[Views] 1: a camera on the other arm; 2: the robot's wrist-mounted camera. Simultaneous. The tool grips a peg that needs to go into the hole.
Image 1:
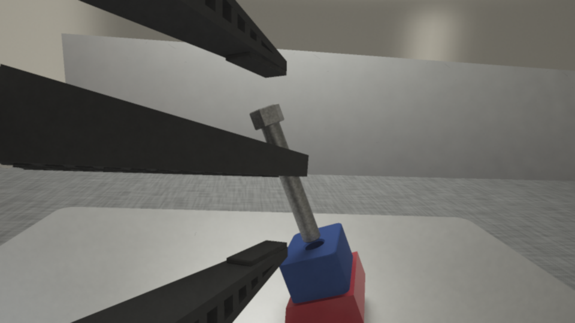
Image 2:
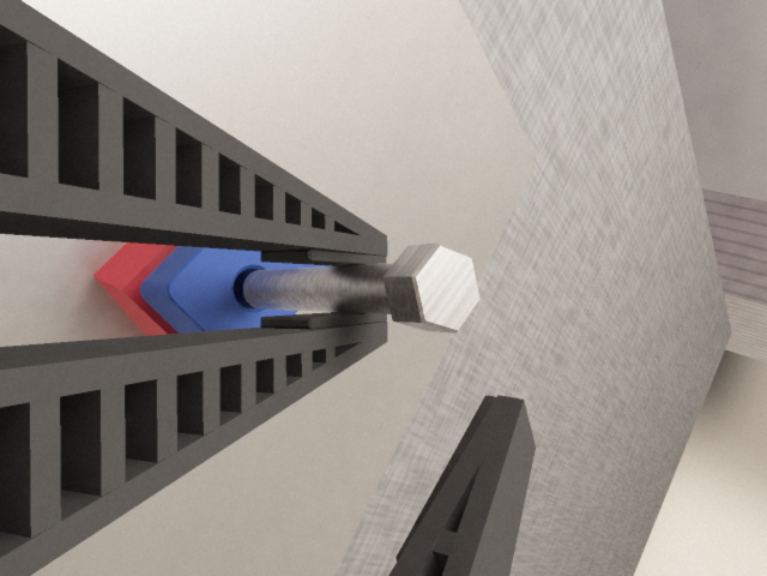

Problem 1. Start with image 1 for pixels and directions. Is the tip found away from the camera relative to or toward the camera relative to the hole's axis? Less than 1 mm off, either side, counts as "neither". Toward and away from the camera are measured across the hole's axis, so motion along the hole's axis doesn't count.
neither
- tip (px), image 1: [312, 239]
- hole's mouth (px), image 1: [313, 244]
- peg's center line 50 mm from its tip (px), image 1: [279, 151]
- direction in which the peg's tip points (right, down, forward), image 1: [0.34, 0.93, 0.12]
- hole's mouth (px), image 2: [253, 288]
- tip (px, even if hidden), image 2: [259, 289]
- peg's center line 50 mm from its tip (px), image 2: [371, 288]
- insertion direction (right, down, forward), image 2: [-0.59, 0.00, 0.80]
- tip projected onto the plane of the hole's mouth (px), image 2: [254, 289]
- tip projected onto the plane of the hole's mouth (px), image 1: [314, 244]
